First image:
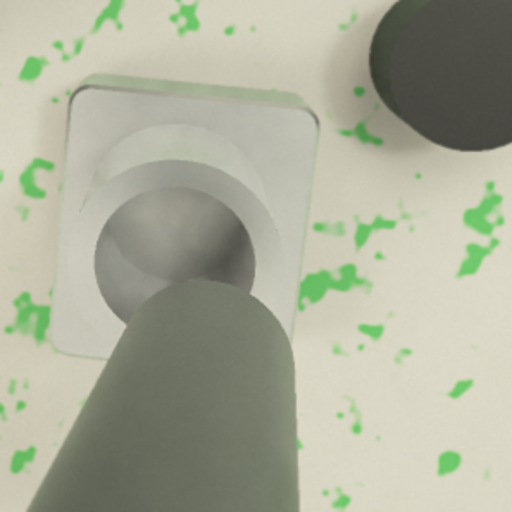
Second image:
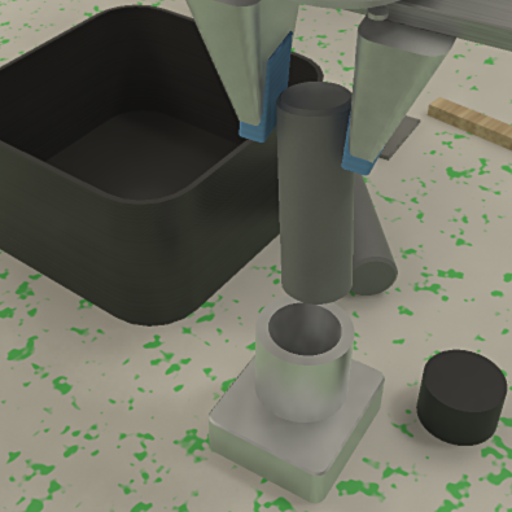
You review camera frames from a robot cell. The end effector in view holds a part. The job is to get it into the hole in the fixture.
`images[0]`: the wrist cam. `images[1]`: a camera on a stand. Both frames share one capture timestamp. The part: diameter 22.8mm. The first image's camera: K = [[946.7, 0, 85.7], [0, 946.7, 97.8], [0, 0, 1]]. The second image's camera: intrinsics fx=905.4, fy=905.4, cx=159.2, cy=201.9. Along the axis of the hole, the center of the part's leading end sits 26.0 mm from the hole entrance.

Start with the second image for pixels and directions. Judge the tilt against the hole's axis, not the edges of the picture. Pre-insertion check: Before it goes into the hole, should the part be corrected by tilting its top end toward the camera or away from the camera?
Its top end should be tilted 7° toward the camera.

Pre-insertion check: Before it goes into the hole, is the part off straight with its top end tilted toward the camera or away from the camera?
Its top end is tilted 7° away from the camera.

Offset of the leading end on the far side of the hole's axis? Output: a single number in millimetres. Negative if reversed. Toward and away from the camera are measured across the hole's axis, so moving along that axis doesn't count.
-5.5

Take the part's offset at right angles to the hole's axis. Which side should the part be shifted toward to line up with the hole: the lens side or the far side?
the far side

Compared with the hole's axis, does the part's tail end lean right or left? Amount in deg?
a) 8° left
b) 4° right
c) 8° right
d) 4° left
d

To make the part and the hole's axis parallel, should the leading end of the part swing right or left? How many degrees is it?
4° left
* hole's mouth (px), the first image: (174, 264)
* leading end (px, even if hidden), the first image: (206, 362)
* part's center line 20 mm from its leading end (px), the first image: (191, 423)
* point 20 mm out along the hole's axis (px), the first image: (172, 313)
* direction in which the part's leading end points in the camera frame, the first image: [0.20, -0.06, 0.98]
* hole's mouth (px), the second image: (304, 328)
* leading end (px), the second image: (316, 286)
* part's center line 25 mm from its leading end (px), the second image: (316, 221)
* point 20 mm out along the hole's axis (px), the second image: (307, 286)
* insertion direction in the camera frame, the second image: [0.05, 0.78, 0.62]
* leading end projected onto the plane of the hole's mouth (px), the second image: (312, 340)
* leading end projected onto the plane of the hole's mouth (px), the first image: (202, 291)
